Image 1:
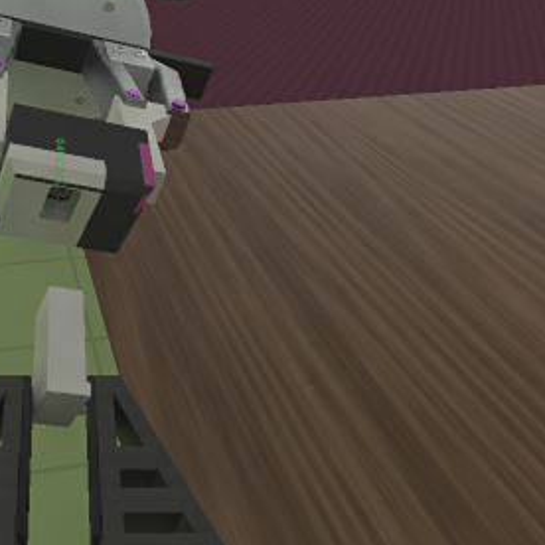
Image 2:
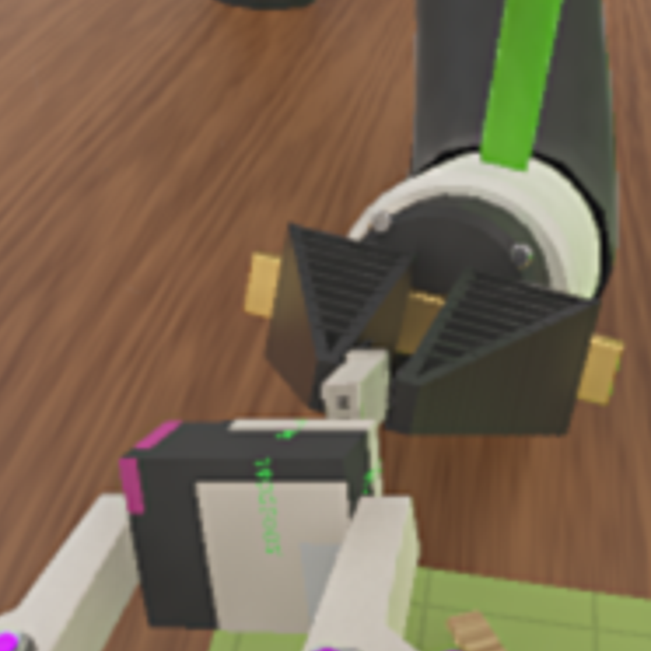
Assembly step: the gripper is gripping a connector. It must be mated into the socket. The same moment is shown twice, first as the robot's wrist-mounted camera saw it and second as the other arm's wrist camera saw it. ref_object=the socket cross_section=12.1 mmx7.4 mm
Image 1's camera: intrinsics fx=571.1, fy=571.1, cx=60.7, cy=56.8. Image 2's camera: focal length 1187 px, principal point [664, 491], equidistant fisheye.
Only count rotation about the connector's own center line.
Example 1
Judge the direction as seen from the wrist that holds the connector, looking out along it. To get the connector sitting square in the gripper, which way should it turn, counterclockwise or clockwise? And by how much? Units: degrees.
Counterclockwise, 15°

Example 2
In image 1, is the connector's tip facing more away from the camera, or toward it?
Away
